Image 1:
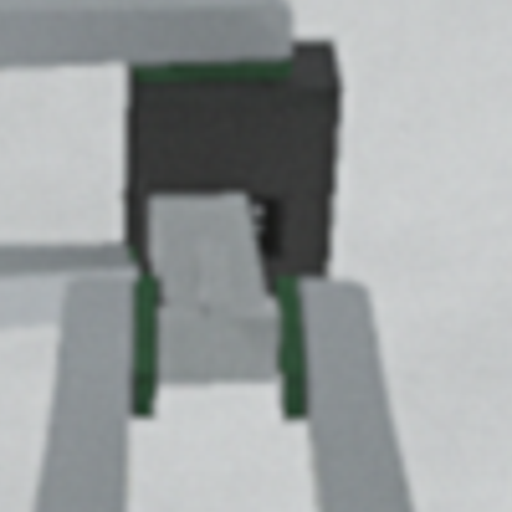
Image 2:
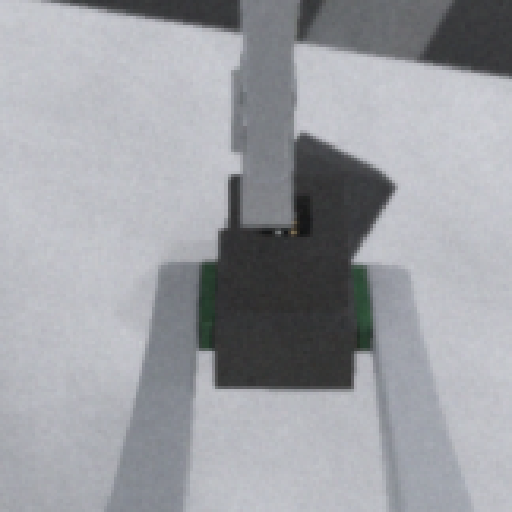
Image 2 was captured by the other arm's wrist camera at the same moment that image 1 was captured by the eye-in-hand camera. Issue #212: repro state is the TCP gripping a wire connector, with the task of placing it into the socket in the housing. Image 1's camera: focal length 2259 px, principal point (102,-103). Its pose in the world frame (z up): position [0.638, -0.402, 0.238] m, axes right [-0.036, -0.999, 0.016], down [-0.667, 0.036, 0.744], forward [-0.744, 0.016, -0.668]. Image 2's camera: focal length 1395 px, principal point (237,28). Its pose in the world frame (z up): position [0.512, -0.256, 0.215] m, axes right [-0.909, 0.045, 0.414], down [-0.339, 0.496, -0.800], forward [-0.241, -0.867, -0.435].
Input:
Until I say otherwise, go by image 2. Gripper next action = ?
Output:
Tilt the wire connector's rear end 3 deg toward the viewer, pivoting on its tip. Move the wire connector 3 mm to the right and 4 mm away from the viewer. Then slide it straight in.
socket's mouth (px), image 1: (237,227)
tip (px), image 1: (198,223)
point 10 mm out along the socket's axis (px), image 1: (243,284)
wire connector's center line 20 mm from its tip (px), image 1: (217,345)
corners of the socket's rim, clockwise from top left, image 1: (190,195), (288,197), (284,258), (187,257)
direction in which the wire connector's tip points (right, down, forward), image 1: [-0.05, -0.40, 0.91]
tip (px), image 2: (266,208)
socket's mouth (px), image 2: (286,214)
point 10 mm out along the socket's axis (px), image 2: (288,155)
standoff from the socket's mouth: 4 mm
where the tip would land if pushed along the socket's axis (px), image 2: (265,232)
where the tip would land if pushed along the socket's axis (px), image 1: (196,201)
